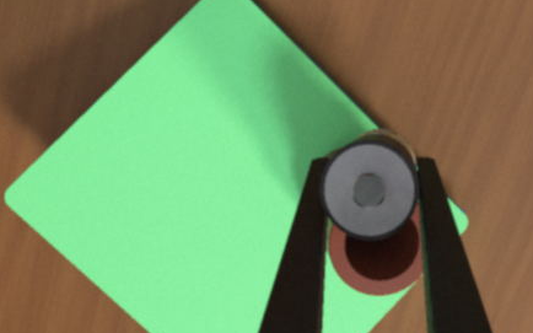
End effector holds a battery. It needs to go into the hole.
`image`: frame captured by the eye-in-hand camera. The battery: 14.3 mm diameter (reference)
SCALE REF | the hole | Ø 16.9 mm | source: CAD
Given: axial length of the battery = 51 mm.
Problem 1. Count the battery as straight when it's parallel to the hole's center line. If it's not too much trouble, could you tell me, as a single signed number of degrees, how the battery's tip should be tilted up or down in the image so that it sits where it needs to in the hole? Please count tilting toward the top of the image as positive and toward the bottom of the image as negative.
+6.8°

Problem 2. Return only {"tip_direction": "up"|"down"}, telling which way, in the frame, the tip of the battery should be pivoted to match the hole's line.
{"tip_direction": "up"}

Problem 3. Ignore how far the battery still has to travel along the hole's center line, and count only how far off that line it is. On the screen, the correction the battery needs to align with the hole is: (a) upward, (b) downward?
(b) downward

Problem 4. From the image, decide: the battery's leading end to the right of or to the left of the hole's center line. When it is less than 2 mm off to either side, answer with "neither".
neither

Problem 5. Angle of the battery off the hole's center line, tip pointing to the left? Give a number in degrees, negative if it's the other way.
-12.7

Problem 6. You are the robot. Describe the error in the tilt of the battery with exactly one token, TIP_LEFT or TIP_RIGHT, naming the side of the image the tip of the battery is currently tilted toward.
TIP_RIGHT

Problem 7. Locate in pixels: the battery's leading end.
(381, 162)

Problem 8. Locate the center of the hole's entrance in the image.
(382, 243)

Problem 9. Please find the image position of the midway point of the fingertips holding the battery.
(373, 166)

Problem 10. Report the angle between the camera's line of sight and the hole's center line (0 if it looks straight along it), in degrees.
20.4

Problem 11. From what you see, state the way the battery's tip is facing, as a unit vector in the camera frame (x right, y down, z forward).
[0.08, 0.09, 0.99]

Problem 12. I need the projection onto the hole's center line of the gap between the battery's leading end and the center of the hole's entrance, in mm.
5.0

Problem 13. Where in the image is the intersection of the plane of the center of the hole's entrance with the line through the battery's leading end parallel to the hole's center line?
(377, 157)
